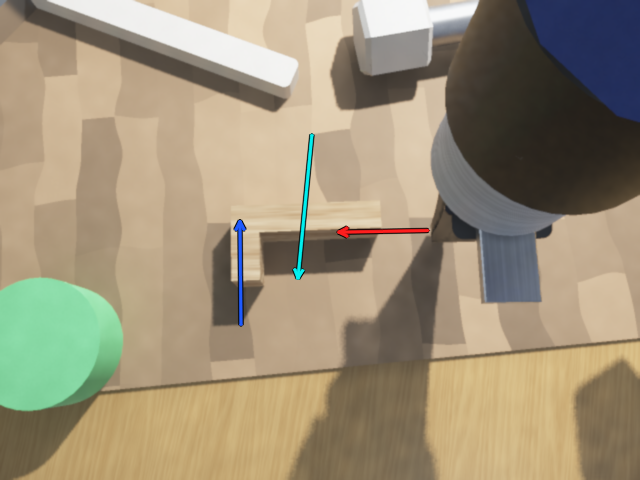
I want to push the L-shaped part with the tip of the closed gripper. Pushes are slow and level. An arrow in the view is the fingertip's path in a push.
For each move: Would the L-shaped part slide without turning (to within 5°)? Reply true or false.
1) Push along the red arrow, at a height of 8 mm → true
